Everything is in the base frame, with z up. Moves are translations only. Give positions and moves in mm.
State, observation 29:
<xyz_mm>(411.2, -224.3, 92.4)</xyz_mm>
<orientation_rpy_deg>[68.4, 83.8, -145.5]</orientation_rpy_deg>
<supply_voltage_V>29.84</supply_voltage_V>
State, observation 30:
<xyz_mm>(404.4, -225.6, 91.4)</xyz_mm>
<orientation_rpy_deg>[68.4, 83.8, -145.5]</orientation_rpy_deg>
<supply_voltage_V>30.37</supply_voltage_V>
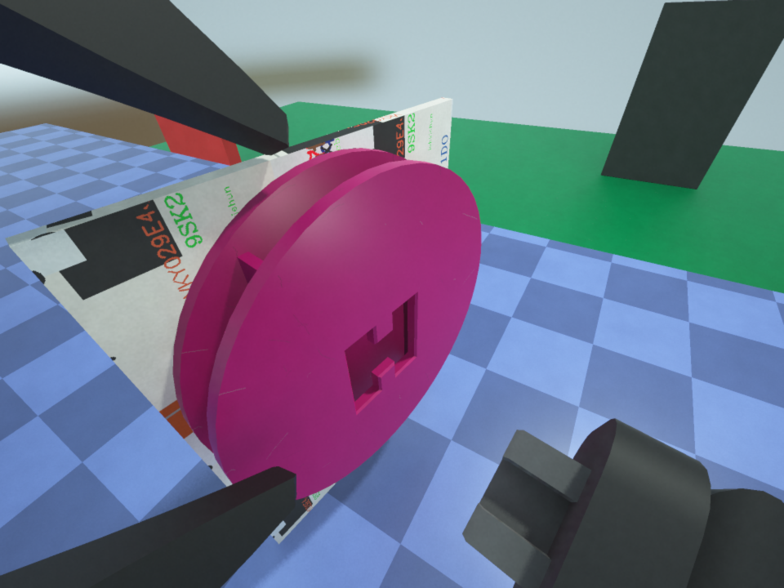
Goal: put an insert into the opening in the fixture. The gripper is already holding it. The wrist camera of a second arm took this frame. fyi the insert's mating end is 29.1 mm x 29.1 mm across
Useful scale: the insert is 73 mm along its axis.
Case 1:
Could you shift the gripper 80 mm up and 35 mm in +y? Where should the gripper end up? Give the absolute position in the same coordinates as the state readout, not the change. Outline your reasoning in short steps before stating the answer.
Now at (404.4, -225.6, 91.4)
Move by (0.0, 35.0, 80.0)
x: 404.4 + 0.0 = 404.4
y: -225.6 + 35.0 = -190.6
z: 91.4 + 80.0 = 171.4
Final answer: (404.4, -190.6, 171.4)
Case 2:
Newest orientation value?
[68.4, 83.8, -145.5]
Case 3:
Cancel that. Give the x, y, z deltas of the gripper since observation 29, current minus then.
(-6.8, -1.3, -1.0)
